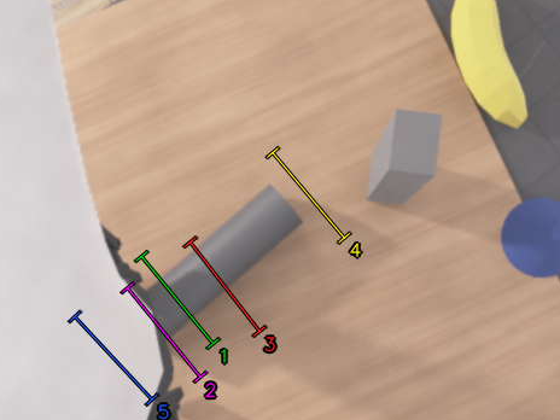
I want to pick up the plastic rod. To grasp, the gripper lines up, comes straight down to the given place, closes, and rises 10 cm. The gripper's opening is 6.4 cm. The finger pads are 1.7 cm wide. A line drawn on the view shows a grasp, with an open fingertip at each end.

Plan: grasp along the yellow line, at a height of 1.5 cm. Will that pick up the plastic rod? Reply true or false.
false
